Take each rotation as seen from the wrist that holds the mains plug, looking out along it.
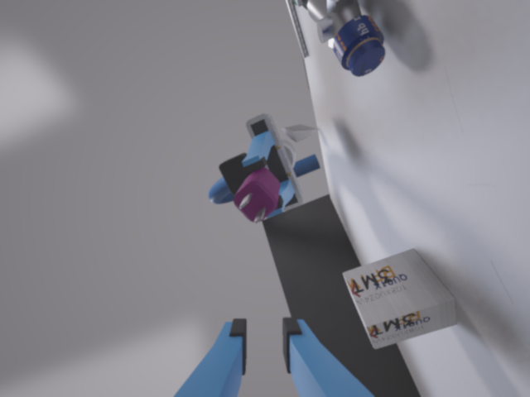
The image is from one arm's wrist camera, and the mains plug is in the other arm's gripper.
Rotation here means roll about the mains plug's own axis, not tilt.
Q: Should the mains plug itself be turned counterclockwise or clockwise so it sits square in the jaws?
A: Counterclockwise
